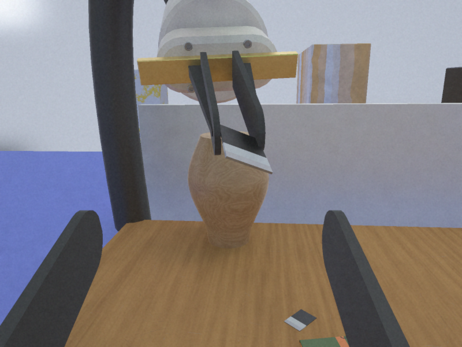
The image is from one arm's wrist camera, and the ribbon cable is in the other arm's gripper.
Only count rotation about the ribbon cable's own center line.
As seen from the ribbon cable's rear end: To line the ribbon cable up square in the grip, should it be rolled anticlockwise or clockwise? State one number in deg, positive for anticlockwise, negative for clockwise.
-26
